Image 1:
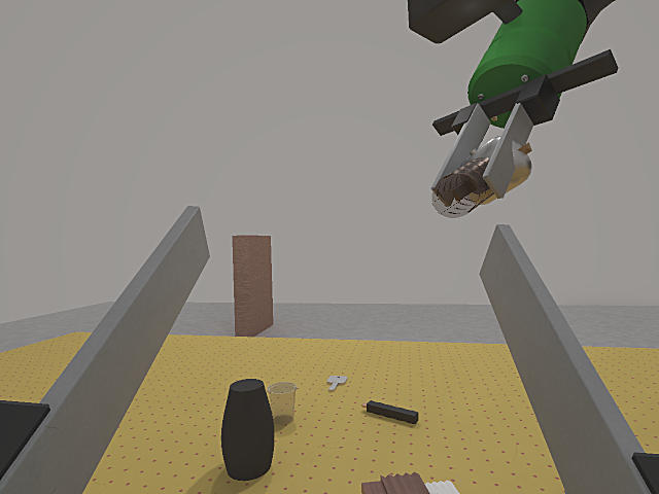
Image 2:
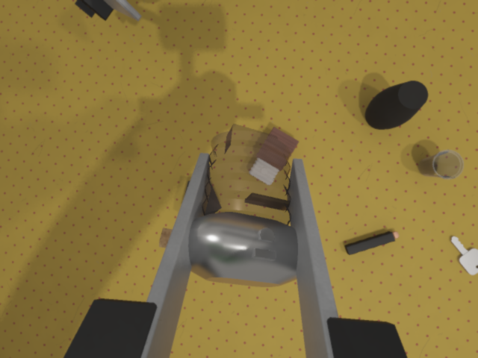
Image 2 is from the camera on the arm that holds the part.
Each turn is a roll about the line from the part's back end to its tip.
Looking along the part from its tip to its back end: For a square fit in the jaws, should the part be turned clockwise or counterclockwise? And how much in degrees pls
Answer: Clockwise, 21°

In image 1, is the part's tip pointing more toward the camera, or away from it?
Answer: Toward

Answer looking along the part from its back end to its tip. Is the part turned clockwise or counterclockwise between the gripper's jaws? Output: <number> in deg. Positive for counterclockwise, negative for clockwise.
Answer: -21
